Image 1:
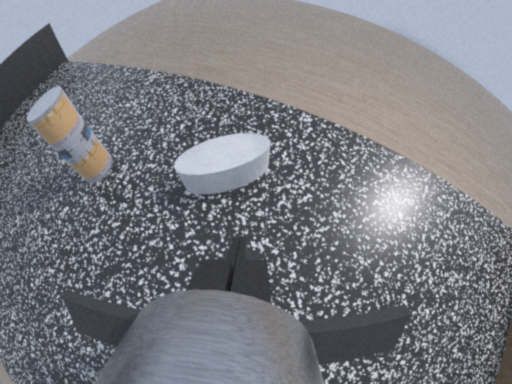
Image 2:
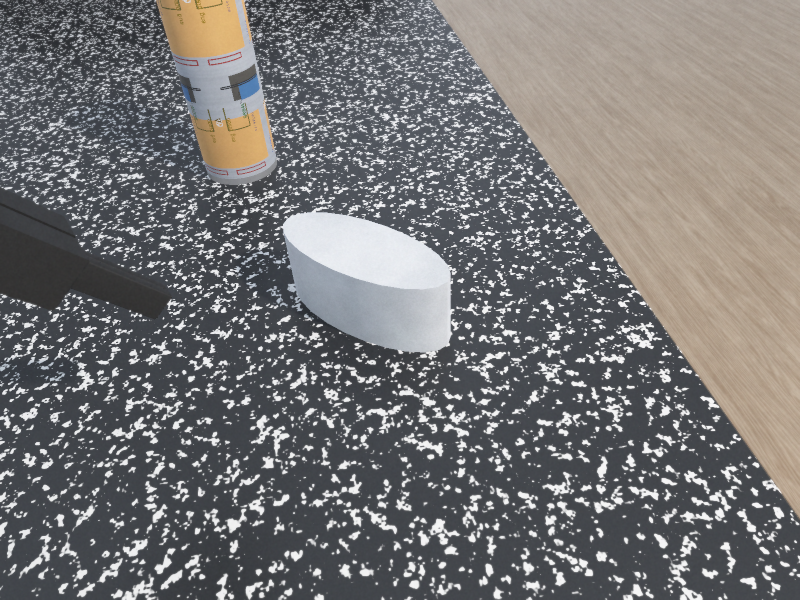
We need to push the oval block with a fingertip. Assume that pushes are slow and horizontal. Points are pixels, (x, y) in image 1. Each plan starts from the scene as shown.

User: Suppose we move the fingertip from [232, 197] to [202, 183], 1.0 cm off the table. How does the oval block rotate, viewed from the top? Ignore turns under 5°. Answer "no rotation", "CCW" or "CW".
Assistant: CW

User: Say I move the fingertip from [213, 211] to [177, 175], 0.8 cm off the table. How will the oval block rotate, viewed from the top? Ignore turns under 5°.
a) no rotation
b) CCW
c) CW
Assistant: c

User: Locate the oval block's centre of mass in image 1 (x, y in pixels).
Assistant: [224, 164]

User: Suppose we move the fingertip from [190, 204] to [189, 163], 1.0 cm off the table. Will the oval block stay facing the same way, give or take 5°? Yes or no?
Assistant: No

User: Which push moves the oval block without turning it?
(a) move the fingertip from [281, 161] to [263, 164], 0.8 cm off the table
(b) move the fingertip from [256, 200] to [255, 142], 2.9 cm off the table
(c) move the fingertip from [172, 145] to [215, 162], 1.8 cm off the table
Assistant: (a)
